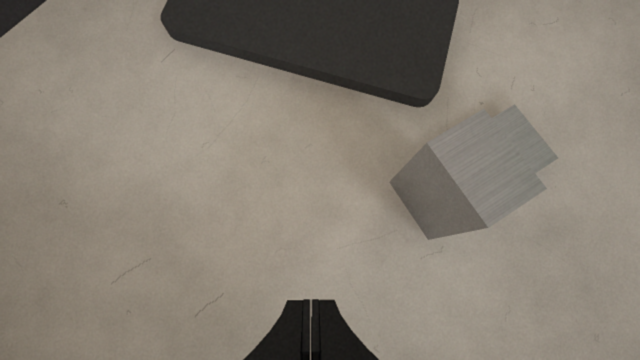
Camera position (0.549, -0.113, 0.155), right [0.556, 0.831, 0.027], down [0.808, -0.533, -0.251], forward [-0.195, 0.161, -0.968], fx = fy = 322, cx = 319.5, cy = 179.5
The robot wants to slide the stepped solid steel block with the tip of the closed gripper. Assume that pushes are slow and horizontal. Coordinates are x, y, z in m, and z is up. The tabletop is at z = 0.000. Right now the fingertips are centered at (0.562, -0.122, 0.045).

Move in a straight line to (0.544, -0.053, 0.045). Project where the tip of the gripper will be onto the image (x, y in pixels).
(440, 156)

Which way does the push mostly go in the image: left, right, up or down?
up

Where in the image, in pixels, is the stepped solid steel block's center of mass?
(463, 176)

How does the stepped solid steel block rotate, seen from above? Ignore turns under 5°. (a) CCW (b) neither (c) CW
c

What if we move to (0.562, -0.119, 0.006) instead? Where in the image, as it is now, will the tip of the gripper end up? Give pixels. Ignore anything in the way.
(315, 296)

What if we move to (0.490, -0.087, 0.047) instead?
(281, 88)

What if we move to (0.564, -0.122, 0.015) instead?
(314, 307)

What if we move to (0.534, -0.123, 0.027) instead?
(268, 244)

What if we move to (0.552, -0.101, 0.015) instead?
(338, 253)

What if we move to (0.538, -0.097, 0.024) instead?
(330, 217)
